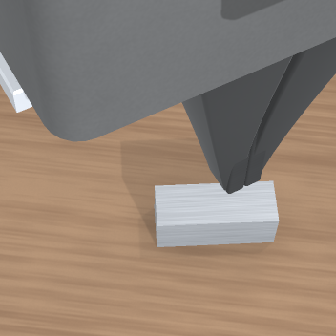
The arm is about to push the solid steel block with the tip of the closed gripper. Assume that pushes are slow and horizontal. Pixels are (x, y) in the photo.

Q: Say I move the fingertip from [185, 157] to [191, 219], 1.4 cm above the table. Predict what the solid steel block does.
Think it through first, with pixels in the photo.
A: In the photo, it goes mostly down.
The center of mass is at [214, 214]. Projected to the push's height, it's at [215, 210].
The push's line passes left of the center of mass.
Pushing down, left of the center of mass, turns it counterclockwise.
Answer: It slides, and turns counterclockwise by about 35° (seen from above).
